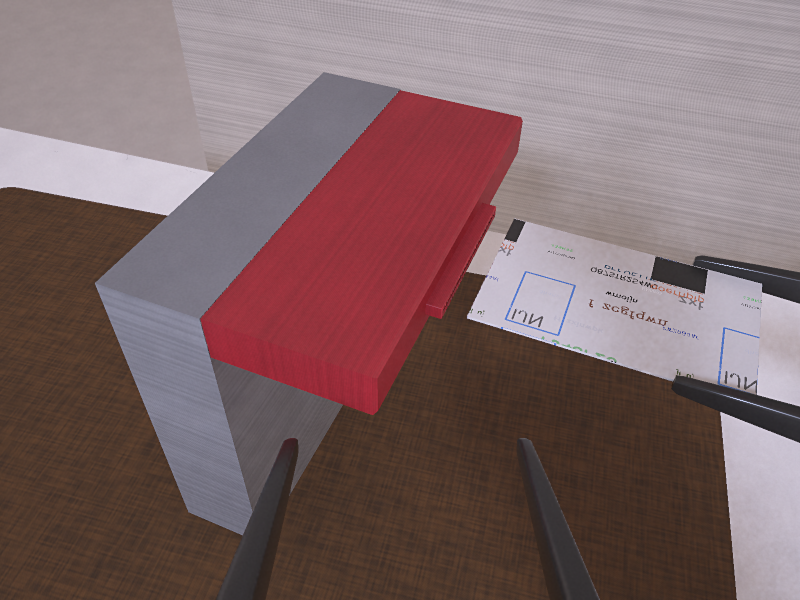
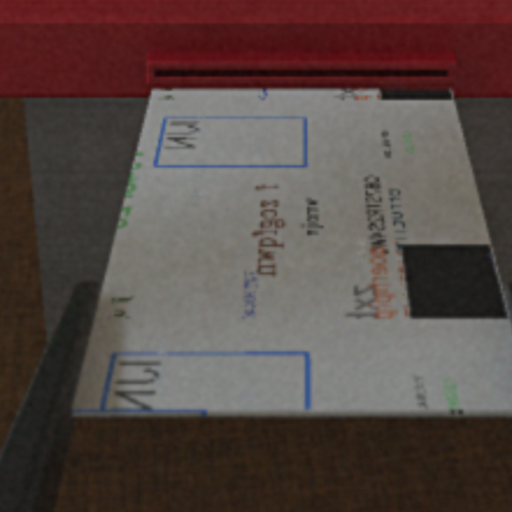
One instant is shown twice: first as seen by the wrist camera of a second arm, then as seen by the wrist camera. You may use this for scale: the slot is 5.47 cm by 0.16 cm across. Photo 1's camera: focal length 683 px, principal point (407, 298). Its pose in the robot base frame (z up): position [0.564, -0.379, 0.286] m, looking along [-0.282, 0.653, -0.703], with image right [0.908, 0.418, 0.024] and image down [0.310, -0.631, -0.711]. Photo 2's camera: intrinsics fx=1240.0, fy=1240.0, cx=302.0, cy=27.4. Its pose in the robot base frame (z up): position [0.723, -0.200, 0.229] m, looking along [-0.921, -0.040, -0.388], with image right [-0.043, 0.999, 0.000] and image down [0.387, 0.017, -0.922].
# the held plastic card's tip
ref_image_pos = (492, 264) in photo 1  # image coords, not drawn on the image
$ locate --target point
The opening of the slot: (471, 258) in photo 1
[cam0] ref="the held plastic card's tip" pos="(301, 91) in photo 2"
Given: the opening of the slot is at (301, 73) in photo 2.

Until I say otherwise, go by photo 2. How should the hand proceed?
It's lined up and straight, so slide it straight in.
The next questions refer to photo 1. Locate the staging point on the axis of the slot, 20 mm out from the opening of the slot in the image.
(527, 274)
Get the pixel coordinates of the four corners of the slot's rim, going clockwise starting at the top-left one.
(494, 213), (493, 216), (444, 311), (444, 307)
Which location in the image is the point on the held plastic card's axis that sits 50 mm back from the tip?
(641, 306)
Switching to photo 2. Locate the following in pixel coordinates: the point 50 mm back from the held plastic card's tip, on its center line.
(302, 243)
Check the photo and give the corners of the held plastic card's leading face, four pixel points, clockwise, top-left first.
(159, 88), (443, 88), (443, 93), (160, 93)
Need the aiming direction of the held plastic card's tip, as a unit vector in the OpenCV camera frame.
[0.00, -0.39, 0.92]
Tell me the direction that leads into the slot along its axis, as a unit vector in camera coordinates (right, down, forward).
[0.00, -0.39, 0.92]
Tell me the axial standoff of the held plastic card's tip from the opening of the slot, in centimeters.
0.7 cm
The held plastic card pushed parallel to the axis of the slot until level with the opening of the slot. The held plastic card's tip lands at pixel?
(301, 73)
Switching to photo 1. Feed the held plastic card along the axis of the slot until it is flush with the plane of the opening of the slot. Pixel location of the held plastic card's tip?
(471, 258)
